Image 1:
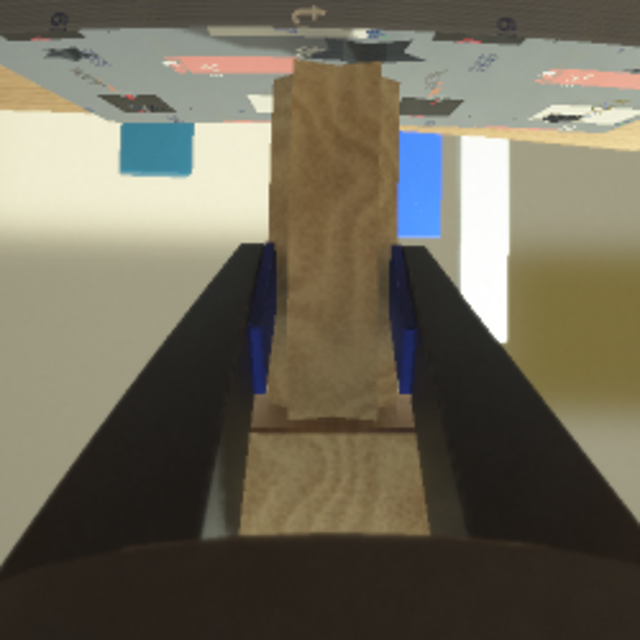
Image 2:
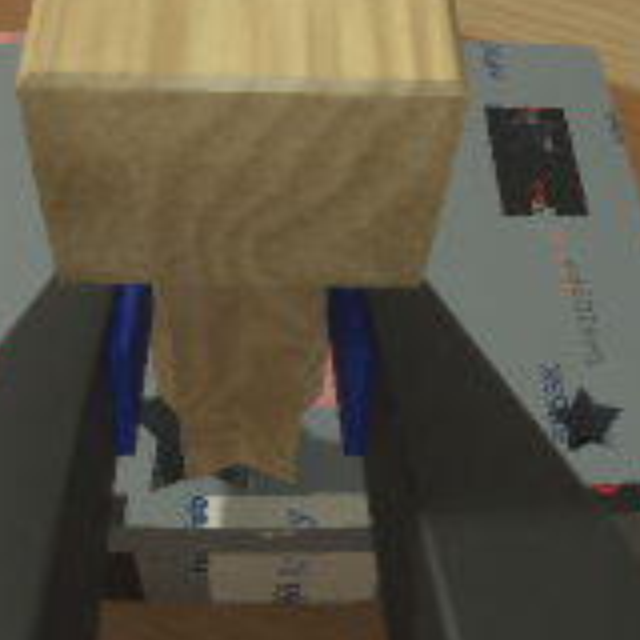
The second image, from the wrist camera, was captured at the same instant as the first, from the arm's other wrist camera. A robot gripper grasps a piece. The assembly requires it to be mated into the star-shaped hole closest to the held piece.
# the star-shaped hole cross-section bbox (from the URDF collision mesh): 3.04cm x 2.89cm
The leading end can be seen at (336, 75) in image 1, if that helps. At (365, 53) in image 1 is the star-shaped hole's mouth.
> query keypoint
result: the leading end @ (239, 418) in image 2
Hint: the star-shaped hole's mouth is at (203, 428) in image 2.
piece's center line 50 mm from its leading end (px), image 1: (332, 300)
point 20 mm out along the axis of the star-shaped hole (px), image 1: (363, 140)
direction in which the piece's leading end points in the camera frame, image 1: [0.01, -1.00, 0.07]
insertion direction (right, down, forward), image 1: [0.01, -1.00, 0.04]
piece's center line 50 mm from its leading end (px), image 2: (240, 261)
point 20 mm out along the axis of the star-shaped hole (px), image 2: (200, 373)
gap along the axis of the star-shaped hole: 0.0054 m
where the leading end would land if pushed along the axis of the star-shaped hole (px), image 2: (239, 432)
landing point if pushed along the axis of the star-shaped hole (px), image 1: (337, 52)
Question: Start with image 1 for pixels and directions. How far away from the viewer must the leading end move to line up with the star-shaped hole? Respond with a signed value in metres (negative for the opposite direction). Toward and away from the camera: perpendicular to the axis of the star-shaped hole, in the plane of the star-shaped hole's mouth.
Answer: 0.0009
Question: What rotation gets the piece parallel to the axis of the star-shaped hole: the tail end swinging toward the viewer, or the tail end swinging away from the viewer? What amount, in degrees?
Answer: away, 2 degrees
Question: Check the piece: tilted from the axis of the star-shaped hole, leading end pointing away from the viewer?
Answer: yes
